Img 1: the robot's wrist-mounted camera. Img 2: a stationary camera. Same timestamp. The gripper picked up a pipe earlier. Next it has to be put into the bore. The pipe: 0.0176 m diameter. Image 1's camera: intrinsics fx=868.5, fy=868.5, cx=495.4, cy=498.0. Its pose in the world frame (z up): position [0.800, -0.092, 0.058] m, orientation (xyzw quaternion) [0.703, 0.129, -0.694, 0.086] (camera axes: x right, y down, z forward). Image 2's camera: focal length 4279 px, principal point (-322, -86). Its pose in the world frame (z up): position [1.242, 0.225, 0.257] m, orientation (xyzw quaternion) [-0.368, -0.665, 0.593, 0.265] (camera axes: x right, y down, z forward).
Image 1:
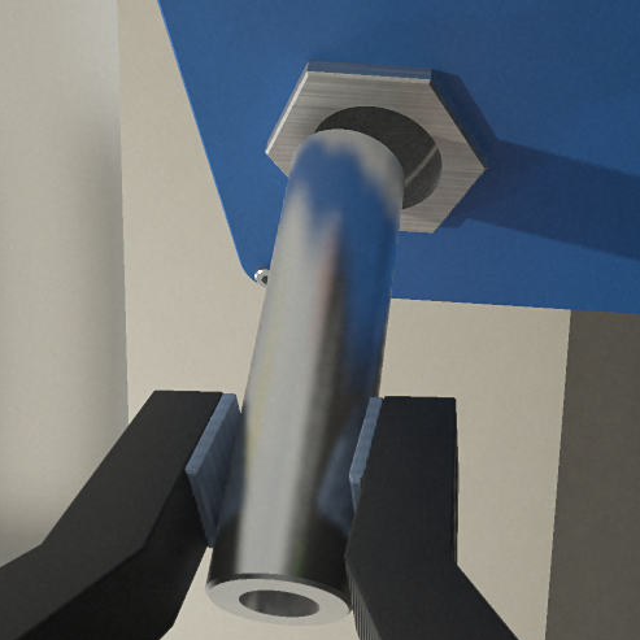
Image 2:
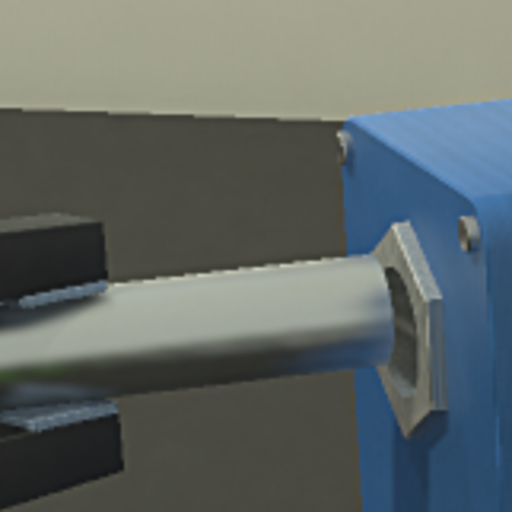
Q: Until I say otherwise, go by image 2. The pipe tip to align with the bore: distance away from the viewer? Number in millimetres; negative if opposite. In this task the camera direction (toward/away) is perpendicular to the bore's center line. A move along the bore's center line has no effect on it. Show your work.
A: Image 2: tip at (376, 309), bore at (398, 332)
Image 1: tip at (348, 175), bore at (376, 162)
Let g be the gap along the axis, d the offset away from image 2's camera, and s the offset downward in image 2
s ≈ -3.9 mm
In image 2 it looks 2.9 mm out along the axis: 0.96 g + 0.27 d = 2.9
In image 1 it looks 2.8 mm out along the axis: 0.69 g + 0.65 d - 0.32 s = 2.8
Solving: g = 3.3 mm, d = -1.2 mm
Final answer: 1.2
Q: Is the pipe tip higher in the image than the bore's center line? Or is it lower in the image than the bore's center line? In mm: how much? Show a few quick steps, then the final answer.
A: Tip at (376, 309), bore at (398, 332)
Gap along the axis ≈ 3.3 mm
Pushed straight in, it lands at (397, 307)
Its miss has a component of 24.7 px toward the top of the picture
Scale that way ≈ 6.36 px/mm
Offset = 24.7 / 6.36 = 3.9 mm
Final answer: Higher, 3.9 mm
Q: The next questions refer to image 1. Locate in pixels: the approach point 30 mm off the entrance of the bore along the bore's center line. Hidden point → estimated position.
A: (355, 312)
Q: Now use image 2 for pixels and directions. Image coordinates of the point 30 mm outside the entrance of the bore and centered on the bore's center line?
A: (214, 354)
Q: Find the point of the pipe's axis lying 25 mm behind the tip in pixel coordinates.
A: (223, 327)
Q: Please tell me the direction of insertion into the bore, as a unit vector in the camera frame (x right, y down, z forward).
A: [0.99, -0.10, 0.12]
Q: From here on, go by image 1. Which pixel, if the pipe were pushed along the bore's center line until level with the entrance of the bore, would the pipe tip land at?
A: (351, 160)
